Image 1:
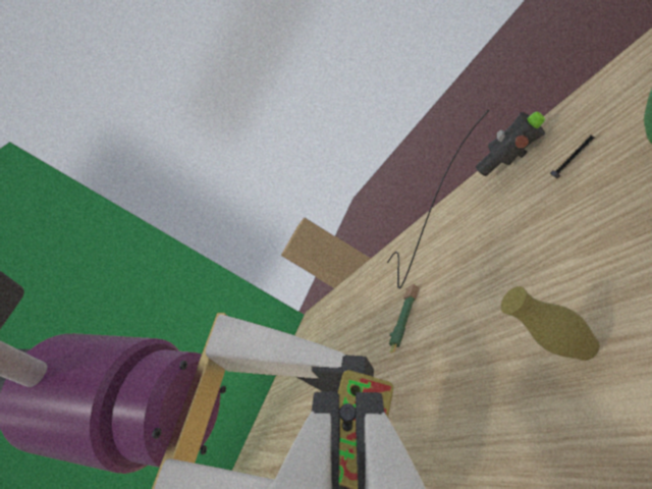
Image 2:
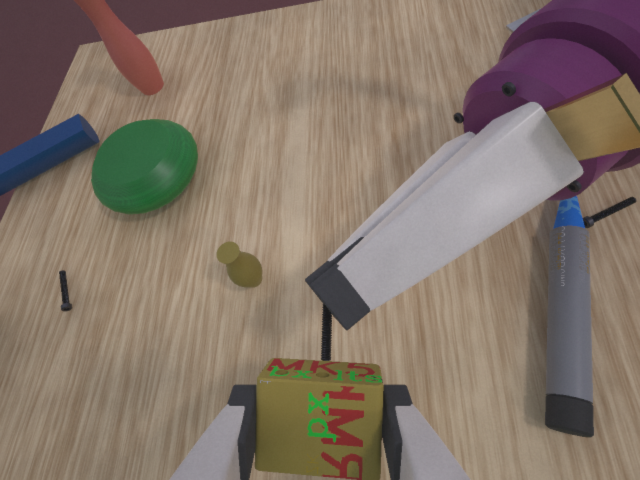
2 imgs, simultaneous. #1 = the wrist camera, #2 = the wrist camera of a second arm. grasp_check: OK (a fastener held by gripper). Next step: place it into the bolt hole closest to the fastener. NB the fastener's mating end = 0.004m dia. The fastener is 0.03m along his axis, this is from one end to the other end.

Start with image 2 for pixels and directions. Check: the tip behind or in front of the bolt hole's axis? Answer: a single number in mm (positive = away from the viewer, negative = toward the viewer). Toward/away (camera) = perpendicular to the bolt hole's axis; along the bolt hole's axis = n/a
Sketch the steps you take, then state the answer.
Tip at (325, 359), bolt hole at (322, 374)
Gap along the axis ≈ 5.6 mm
Pushed straight in, it lands at (325, 374)
Its miss has a component of 0.5 px away from the viewer
Scale that way ≈ 0.98 px/mm
Offset = 0.5 / 0.98 = 0.5 mm
So: 0.5
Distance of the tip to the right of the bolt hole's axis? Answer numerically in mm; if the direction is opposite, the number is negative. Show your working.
Tip at (325, 359), bolt hole at (322, 374)
Gap along the axis ≈ 5.6 mm
Pushed straight in, it lands at (325, 374)
Its miss has a component of 2.9 px to the right
Scale that way ≈ 2.69 px/mm
Offset = 2.9 / 2.69 = 1.1 mm
So: 1.1
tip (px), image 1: (347, 426)
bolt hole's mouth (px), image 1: (347, 425)
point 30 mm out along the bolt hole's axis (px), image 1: (347, 411)
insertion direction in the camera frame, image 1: [0.05, 0.55, 0.83]
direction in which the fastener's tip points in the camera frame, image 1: [0.05, 0.55, 0.83]
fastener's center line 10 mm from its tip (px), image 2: (326, 332)
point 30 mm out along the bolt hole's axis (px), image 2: (324, 294)
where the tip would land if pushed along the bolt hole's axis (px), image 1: (347, 428)
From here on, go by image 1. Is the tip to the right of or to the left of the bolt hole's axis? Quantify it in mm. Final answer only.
0.2 mm right
